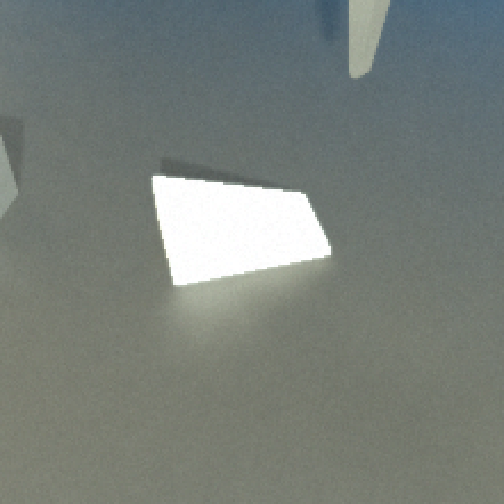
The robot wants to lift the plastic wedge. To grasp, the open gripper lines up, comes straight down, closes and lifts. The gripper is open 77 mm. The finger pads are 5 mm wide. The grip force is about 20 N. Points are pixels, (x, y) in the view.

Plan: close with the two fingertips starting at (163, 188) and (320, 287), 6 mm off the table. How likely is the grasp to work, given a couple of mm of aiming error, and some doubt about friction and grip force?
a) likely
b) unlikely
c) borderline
a
